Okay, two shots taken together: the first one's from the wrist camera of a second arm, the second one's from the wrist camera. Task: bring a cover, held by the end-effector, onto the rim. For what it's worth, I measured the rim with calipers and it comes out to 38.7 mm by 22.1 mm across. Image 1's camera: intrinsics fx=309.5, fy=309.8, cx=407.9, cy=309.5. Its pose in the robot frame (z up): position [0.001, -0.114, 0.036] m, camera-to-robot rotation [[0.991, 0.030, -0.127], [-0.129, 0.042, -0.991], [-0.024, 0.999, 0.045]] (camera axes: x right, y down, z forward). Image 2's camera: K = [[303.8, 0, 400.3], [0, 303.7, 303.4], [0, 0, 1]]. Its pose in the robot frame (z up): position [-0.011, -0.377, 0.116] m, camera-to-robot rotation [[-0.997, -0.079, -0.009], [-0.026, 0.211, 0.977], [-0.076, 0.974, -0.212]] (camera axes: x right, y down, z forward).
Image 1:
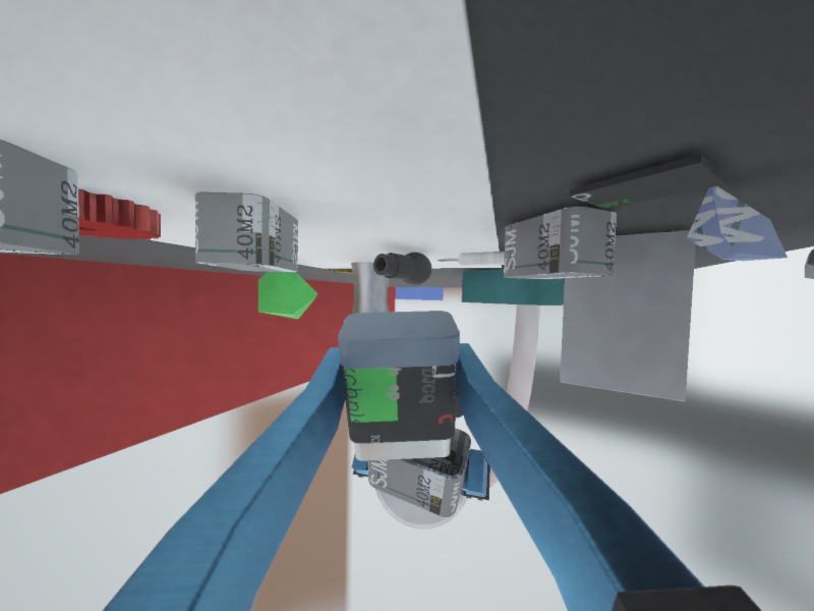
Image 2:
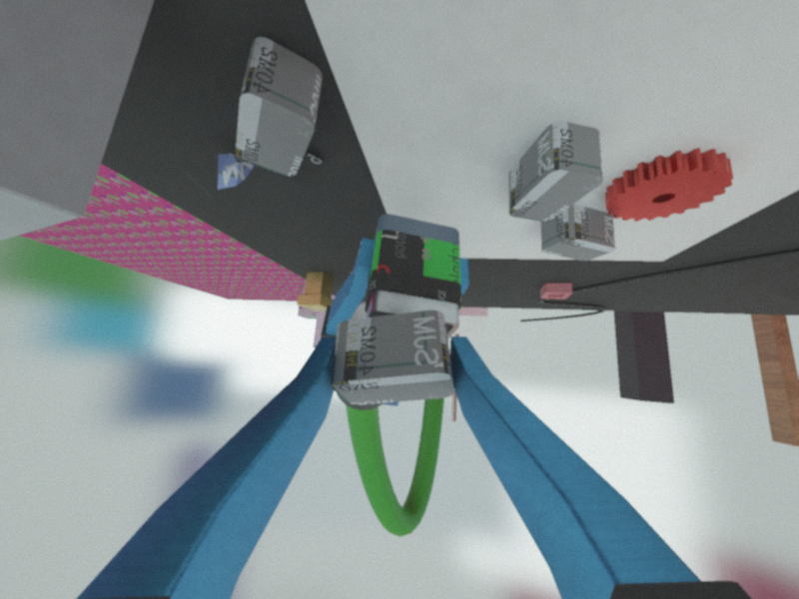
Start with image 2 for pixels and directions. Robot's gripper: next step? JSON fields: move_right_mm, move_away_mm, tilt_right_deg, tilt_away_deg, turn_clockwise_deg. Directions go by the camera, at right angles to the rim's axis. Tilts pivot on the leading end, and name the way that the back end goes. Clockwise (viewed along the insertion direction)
{"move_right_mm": 7.0, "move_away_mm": 5.1, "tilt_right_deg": -5, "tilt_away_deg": 5, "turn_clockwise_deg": 24}

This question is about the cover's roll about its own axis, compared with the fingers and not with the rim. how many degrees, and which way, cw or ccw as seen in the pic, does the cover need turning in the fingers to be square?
12° cw

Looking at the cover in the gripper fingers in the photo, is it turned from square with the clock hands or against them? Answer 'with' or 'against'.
against

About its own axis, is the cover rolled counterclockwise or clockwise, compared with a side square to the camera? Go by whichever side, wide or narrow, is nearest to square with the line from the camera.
Counterclockwise
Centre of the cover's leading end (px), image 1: (420, 439)
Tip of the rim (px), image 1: (402, 438)
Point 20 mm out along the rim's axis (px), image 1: (403, 472)
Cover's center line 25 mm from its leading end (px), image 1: (416, 476)
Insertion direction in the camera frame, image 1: [-0.02, -0.93, -0.36]
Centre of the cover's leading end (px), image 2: (394, 331)
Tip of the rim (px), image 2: (410, 328)
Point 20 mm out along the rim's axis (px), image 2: (408, 372)
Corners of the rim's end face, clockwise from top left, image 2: (370, 309), (461, 324), (444, 344), (364, 332)
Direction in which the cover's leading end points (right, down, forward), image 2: [-0.02, -0.82, 0.58]
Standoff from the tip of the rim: 5 mm
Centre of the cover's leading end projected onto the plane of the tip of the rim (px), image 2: (395, 321)
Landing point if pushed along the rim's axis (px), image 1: (420, 431)
